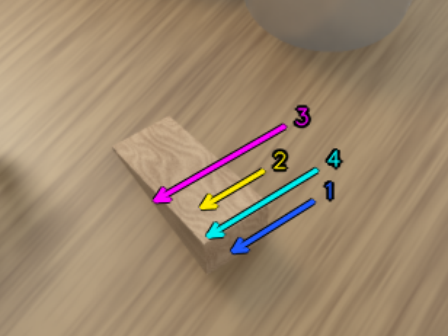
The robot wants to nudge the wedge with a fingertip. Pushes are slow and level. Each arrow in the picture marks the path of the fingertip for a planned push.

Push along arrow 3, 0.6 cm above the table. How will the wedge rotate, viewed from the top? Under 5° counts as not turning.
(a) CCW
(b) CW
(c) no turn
a

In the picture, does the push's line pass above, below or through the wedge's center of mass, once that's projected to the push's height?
Above it

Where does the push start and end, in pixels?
From (283, 126) to (156, 200)
